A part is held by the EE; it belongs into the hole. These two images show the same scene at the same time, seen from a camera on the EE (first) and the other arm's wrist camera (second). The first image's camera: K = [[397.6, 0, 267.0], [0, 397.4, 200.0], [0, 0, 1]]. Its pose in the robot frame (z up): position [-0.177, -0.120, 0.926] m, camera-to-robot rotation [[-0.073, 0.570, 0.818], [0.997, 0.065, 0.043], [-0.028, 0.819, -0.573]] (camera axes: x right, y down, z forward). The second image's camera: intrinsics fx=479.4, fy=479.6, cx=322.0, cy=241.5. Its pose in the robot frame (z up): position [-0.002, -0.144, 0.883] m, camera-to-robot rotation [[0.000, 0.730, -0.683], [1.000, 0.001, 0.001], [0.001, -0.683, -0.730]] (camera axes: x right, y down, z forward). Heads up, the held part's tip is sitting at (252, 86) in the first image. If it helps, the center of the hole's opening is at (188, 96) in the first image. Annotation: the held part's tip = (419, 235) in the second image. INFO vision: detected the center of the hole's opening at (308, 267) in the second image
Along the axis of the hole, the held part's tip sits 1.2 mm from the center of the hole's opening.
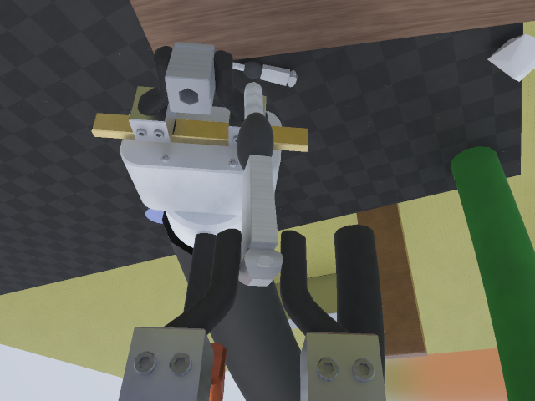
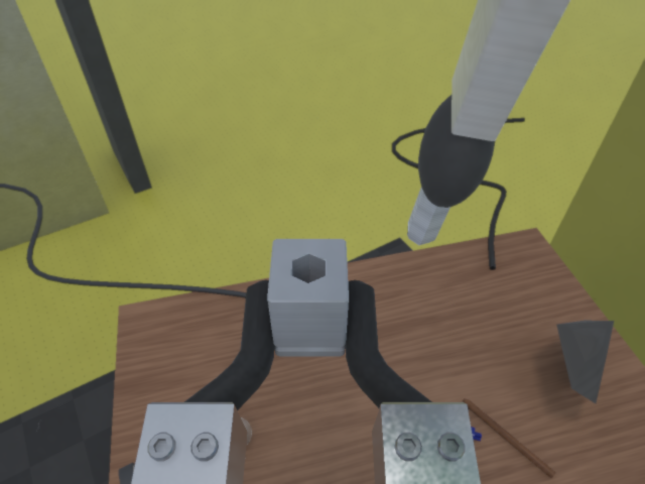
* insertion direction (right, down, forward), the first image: [0.03, -0.82, 0.57]

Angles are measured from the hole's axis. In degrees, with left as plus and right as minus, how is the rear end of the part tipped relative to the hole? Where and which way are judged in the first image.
-6°

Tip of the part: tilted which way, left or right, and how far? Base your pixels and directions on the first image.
6° to the left
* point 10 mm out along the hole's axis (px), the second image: (307, 235)

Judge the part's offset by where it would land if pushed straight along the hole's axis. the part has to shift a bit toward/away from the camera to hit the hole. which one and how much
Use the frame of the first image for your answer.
away, 11.8 mm

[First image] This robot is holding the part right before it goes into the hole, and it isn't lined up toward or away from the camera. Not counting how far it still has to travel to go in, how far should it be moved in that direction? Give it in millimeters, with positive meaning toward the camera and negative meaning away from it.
-11.8 mm
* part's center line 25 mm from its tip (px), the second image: (452, 156)

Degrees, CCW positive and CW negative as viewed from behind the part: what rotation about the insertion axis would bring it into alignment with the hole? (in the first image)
9°

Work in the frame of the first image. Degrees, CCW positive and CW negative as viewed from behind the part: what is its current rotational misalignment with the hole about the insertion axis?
-9°
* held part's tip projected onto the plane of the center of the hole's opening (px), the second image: (418, 239)

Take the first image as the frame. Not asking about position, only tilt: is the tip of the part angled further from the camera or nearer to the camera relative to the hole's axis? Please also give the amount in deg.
7° nearer

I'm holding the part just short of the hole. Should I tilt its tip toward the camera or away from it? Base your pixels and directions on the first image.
Away from the camera.
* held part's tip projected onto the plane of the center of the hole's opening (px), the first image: (253, 84)
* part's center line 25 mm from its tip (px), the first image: (254, 140)

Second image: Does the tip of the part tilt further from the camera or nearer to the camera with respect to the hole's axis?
further

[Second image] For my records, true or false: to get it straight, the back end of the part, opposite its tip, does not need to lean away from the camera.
False

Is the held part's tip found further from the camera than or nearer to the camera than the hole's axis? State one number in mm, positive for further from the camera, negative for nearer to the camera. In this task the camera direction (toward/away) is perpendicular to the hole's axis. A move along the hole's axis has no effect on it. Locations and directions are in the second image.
11.6

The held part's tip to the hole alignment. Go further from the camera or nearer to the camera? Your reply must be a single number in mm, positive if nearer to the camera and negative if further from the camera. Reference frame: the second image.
11.6
